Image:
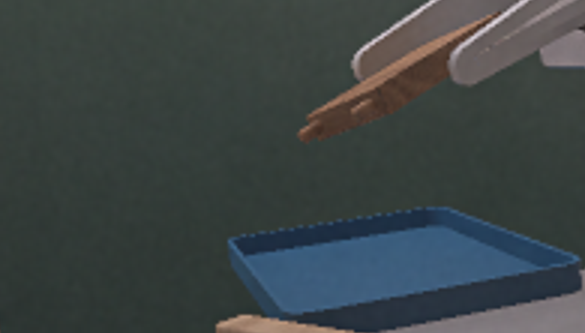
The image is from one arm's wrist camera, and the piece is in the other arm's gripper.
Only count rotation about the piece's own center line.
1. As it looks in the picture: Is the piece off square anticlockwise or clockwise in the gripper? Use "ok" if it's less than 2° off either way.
anticlockwise
